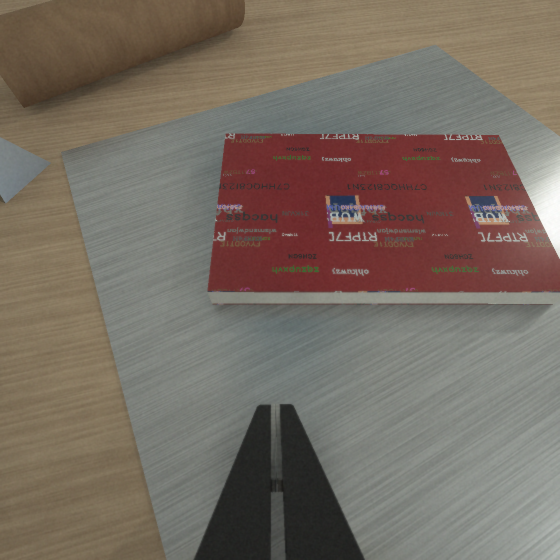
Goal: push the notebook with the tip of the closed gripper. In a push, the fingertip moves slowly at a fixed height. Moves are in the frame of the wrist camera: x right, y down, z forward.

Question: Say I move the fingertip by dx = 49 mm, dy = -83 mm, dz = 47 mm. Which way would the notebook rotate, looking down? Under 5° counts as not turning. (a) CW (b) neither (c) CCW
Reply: b
